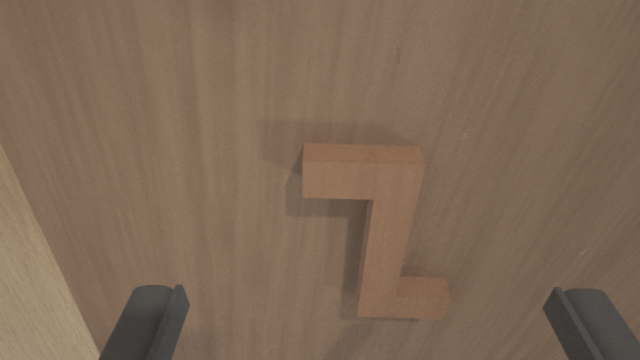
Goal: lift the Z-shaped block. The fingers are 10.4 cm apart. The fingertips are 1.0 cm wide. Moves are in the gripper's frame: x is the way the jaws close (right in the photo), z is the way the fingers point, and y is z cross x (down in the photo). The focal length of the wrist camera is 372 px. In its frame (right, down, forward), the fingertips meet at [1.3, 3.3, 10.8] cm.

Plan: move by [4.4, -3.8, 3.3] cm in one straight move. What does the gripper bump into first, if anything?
Nothing
